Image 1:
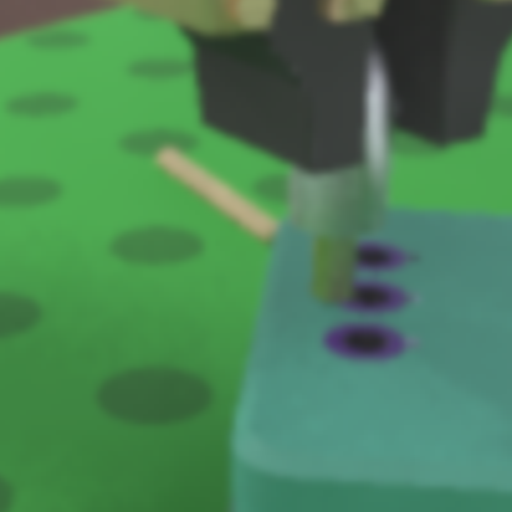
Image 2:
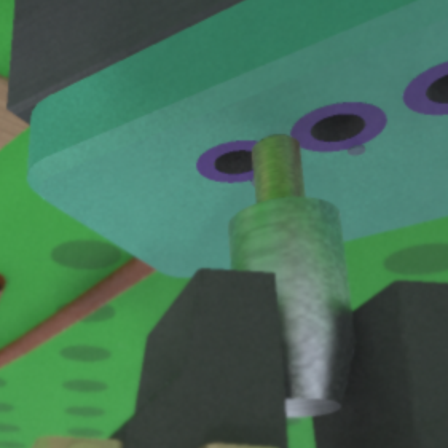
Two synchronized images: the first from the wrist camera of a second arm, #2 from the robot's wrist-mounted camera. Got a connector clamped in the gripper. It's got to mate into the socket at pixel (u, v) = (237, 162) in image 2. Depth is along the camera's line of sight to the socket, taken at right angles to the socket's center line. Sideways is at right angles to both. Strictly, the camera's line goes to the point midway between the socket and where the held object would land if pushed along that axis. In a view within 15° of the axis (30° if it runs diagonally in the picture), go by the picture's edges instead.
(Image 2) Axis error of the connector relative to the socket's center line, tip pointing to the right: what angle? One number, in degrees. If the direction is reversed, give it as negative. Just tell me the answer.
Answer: -2

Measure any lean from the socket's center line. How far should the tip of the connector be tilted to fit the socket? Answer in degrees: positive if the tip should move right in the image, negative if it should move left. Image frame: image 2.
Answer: +2°

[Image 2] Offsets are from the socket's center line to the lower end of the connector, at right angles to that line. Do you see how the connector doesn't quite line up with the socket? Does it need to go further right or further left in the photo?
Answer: It needs to go further left.

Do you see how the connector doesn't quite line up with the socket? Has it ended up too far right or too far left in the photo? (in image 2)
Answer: It's ended up too far right.

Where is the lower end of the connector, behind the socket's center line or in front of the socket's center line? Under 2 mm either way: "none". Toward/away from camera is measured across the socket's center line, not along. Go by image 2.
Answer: in front

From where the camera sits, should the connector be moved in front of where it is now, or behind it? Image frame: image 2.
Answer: behind

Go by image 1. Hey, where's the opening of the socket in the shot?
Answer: [365, 341]

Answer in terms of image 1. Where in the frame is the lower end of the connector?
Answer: [331, 298]

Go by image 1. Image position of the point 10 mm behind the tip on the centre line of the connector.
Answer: [336, 226]

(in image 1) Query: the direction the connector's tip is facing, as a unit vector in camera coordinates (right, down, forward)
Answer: [-0.06, 0.86, 0.51]

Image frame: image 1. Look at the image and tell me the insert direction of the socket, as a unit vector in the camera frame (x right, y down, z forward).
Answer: [-0.03, 0.85, 0.53]

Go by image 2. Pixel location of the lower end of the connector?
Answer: [274, 142]

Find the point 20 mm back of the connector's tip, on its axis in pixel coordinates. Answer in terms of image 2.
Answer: [289, 292]

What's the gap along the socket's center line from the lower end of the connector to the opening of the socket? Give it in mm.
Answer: 2.1 mm

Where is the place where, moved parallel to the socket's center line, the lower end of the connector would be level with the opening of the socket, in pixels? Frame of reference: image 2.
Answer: [274, 127]

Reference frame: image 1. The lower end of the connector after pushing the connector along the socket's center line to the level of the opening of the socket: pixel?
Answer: [330, 313]

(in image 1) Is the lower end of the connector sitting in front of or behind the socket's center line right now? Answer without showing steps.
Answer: behind

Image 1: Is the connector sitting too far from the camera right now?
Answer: Yes
